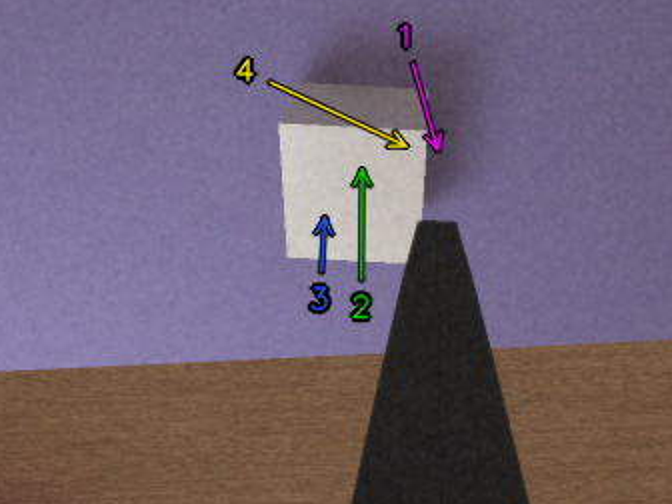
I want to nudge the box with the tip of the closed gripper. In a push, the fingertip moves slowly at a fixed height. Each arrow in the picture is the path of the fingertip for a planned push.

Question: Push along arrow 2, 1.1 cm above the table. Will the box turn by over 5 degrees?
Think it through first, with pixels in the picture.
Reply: The push goes from [361, 279] to [362, 169].
In the picture, it goes mostly up.
The center of mass is at [358, 172]. Projected to the push's height, it's at [360, 161].
The push's line passes through the center of mass.
Pushing up, through the center of mass, slides it with almost no turn.
Answer: No.
